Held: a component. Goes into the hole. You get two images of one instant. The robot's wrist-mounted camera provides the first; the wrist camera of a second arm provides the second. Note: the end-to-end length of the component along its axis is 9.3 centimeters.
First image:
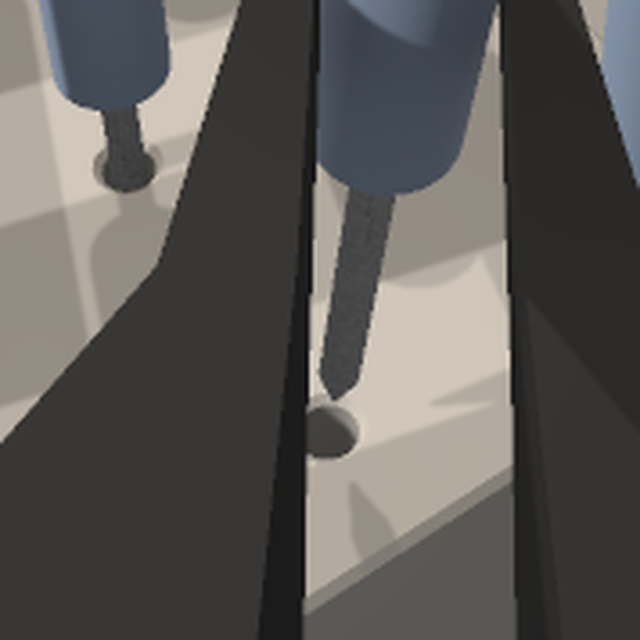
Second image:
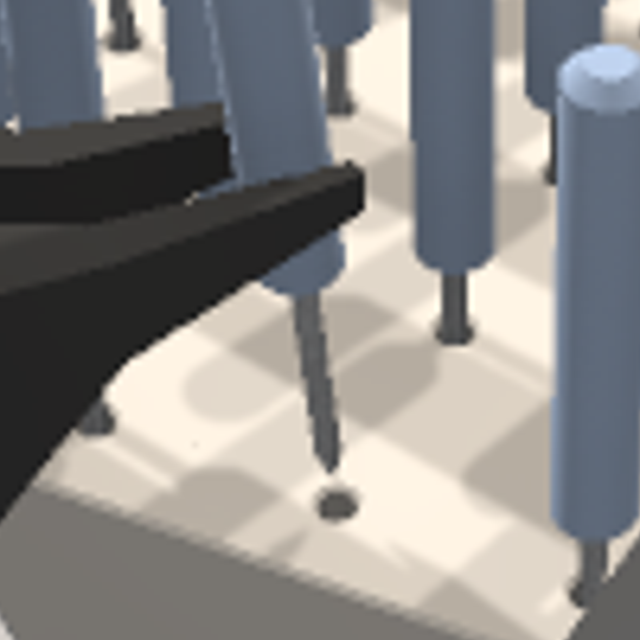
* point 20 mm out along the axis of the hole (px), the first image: (319, 264)
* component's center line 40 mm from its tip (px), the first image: (391, 83)
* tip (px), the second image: (332, 476)
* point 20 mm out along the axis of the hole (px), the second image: (331, 366)
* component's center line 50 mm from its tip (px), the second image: (283, 161)
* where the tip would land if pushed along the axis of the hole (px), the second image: (333, 509)
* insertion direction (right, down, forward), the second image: [0.01, 0.71, 0.70]
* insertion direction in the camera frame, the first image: [0.00, 0.71, 0.71]
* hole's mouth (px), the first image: (328, 427)
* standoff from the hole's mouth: 5 mm
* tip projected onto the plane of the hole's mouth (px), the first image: (336, 436)
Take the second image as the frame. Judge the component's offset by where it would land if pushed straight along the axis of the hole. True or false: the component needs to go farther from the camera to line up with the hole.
True
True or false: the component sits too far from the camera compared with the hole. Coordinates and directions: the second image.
False
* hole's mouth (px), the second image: (337, 503)
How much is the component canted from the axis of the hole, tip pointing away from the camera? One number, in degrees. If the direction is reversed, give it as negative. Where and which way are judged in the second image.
9
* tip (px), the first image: (334, 398)
